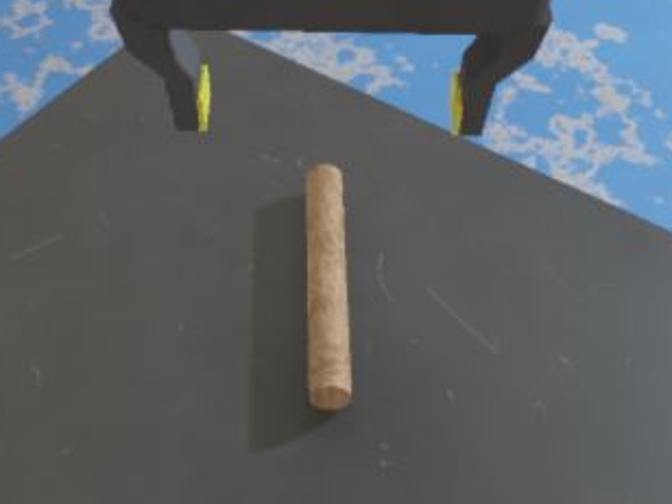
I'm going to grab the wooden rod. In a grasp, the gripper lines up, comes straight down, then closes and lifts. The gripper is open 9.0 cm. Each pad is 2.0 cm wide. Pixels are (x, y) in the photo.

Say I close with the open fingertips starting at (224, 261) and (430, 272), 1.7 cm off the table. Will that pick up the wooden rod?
No.
